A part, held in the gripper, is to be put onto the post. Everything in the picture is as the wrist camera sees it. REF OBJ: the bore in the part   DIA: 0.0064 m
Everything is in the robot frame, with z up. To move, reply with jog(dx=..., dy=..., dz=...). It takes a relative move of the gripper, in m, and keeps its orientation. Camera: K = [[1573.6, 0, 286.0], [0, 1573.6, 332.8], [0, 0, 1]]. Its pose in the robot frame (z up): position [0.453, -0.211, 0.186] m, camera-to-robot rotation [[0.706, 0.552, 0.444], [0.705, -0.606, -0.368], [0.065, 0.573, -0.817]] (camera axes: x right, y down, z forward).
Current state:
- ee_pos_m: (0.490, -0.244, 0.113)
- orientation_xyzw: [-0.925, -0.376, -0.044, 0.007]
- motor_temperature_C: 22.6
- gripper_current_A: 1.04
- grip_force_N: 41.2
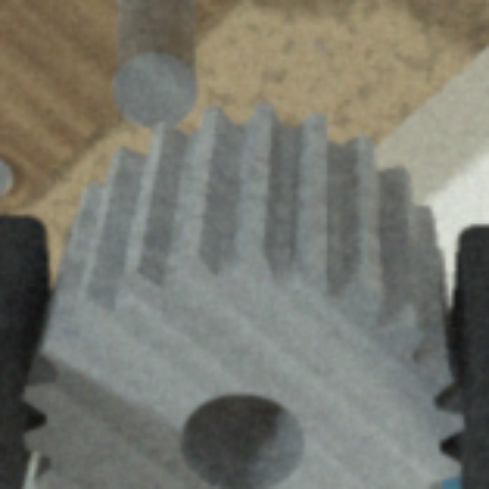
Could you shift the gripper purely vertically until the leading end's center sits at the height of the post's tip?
jog(dx=0.000, dy=0.000, dz=-0.025)
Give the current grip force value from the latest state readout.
41.2 N
